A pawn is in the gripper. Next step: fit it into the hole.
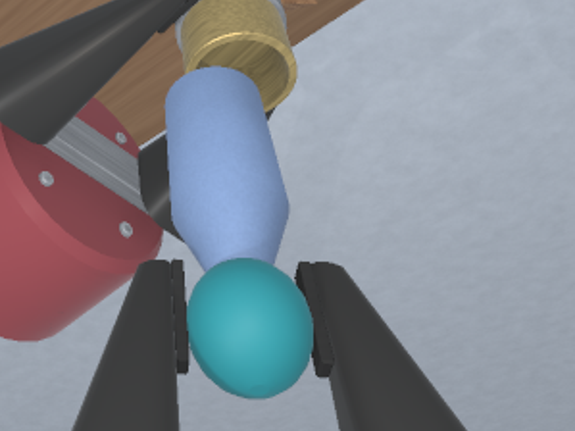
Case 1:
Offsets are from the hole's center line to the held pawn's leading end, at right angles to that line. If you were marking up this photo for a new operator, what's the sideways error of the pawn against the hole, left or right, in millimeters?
Left, 9.0 mm

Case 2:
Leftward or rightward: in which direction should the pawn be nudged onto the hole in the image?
Rightward

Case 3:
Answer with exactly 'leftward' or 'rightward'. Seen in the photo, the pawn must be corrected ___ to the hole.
rightward

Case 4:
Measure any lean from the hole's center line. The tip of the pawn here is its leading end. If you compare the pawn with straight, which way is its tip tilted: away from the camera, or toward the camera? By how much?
Away from the camera, 2 degrees

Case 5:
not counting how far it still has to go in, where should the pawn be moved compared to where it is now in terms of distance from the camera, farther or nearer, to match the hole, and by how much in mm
farther, 2.9 mm

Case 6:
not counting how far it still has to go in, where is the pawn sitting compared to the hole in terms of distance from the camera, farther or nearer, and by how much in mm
nearer, 2.9 mm

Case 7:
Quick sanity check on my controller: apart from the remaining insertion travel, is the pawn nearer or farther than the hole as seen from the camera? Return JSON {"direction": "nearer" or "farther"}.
{"direction": "nearer"}
